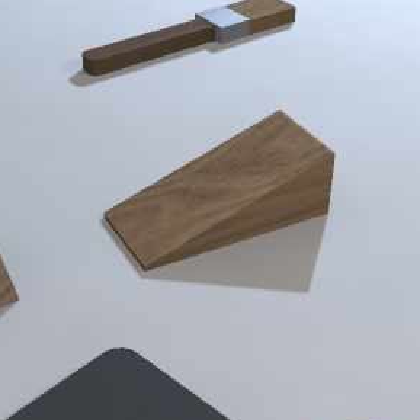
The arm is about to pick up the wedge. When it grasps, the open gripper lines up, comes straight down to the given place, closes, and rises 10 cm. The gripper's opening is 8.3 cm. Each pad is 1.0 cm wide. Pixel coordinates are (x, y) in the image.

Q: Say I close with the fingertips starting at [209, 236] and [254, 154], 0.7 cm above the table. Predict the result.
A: A finger hits the wedge on the way in.
